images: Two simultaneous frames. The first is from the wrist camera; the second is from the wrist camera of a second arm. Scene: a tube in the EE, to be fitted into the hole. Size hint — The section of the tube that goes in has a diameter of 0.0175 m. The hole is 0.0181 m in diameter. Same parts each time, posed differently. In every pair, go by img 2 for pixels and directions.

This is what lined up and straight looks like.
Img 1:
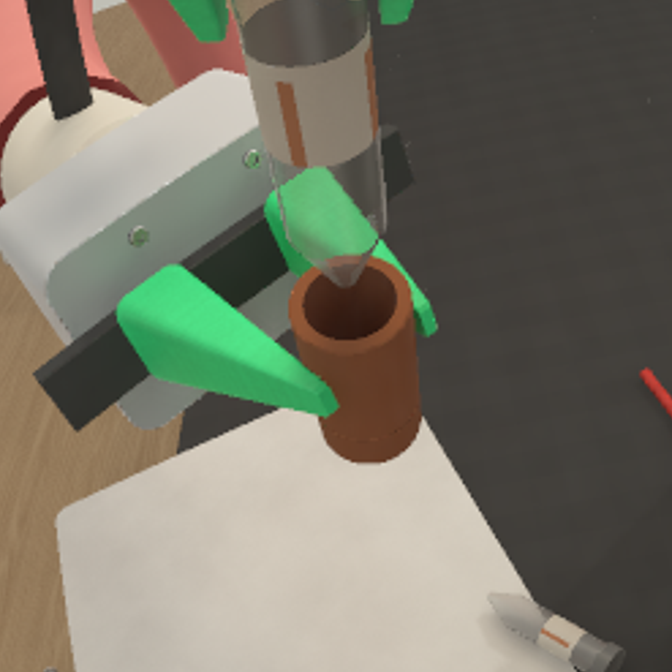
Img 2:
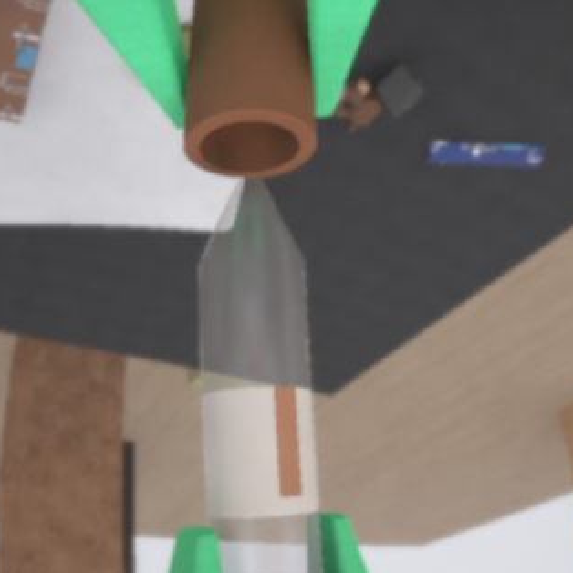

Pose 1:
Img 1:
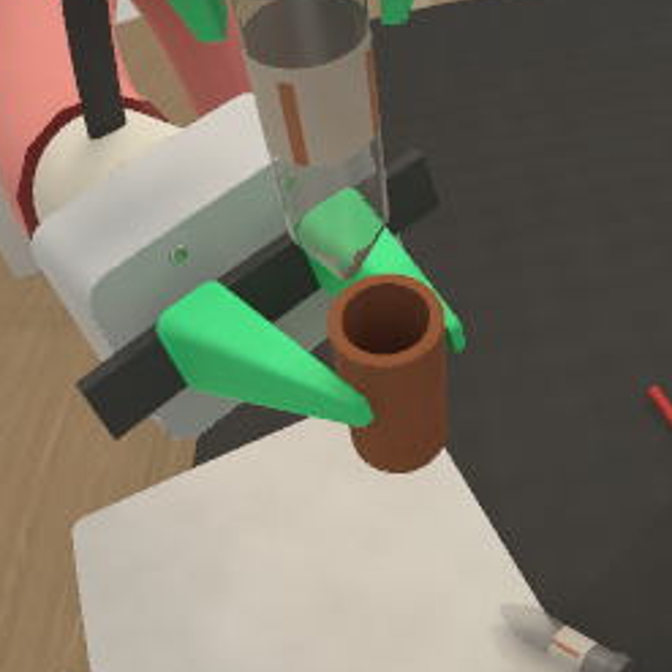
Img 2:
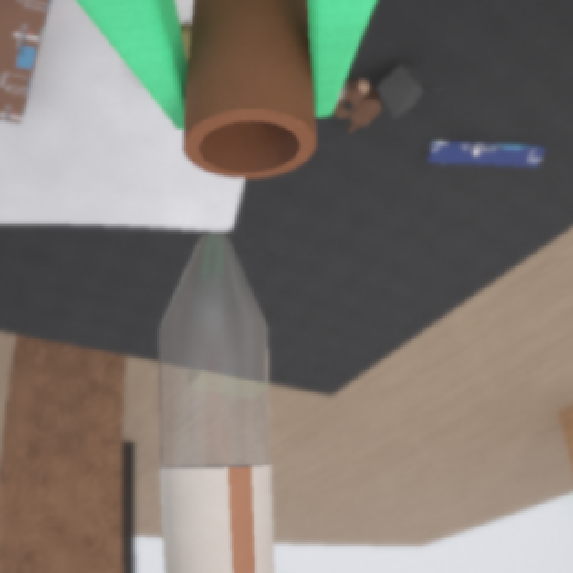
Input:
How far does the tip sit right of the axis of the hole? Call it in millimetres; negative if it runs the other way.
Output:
-6.0
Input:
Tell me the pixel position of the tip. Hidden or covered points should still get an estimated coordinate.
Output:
(214, 237)
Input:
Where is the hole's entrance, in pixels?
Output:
(249, 148)
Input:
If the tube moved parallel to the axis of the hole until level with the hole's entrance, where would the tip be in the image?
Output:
(215, 145)
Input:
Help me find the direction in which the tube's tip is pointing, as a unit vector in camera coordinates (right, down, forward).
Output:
[-0.03, -1.00, 0.04]

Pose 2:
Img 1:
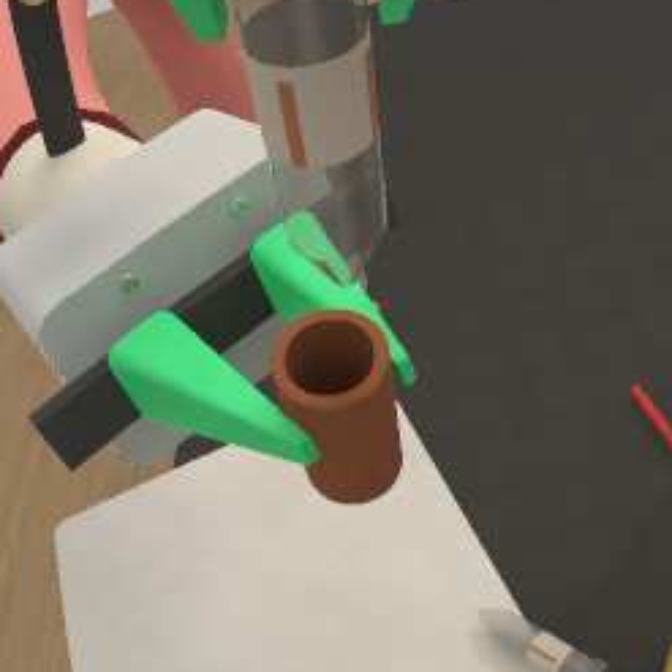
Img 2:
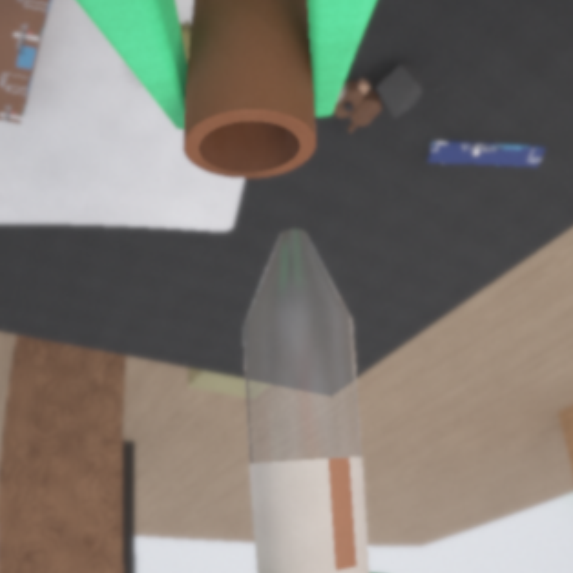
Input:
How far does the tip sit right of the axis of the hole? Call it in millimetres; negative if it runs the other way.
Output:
+7.2
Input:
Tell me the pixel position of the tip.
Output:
(293, 234)
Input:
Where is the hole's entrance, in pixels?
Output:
(249, 148)
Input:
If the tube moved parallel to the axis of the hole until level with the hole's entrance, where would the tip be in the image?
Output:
(289, 143)
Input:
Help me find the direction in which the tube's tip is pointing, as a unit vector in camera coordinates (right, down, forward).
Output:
[-0.07, -0.99, 0.08]

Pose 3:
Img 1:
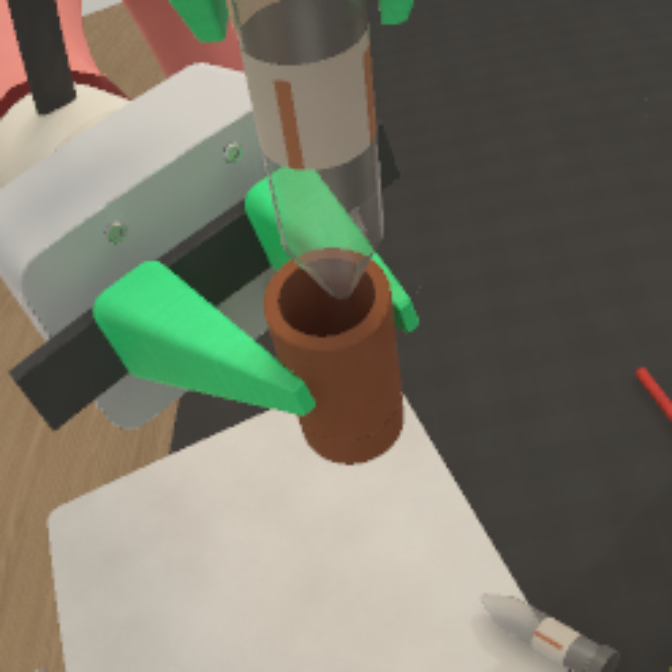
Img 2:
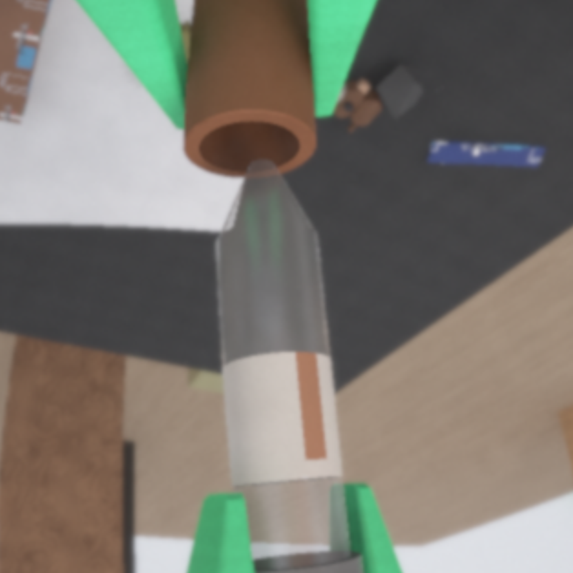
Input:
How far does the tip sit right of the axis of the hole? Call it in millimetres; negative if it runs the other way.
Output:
+2.2
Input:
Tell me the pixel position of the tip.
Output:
(261, 165)
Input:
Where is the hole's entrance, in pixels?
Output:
(249, 148)
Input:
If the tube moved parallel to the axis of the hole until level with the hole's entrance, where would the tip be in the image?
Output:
(261, 154)
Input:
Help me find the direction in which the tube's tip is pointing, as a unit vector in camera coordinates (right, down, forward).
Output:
[-0.10, -0.99, 0.11]

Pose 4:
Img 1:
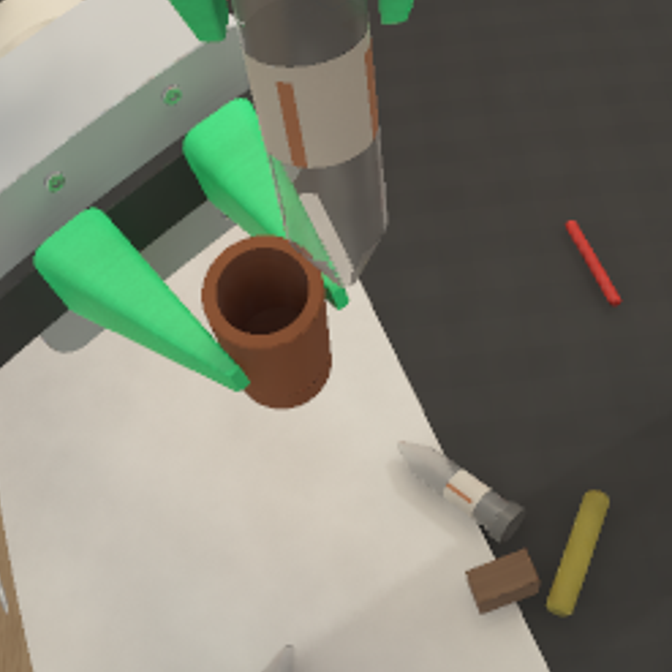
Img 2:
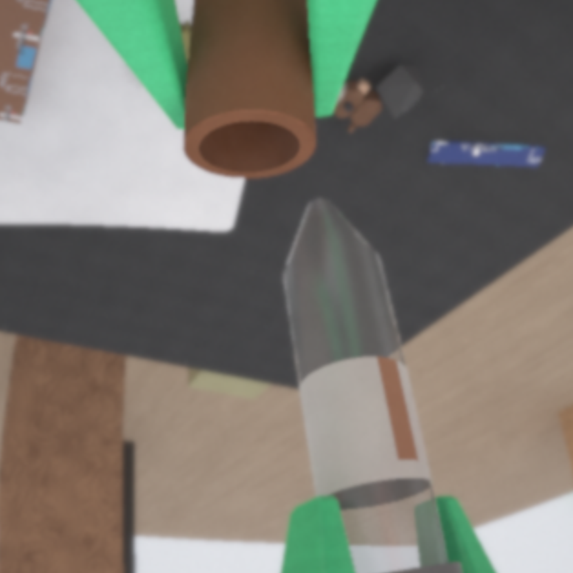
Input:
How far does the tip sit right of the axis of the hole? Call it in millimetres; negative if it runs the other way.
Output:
+12.6
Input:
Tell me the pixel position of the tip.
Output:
(319, 205)
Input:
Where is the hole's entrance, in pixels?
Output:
(249, 148)
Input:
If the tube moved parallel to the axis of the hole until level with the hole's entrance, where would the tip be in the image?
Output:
(317, 172)
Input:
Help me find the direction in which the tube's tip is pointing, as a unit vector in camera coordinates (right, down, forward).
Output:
[-0.17, -0.93, 0.34]
